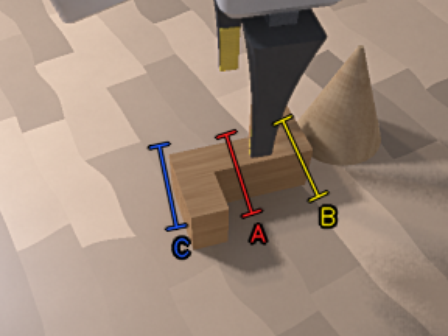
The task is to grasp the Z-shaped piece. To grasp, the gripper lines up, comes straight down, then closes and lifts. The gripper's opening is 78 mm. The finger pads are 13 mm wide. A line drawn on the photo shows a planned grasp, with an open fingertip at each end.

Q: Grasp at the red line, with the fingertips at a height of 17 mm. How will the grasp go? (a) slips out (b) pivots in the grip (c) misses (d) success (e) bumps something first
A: d
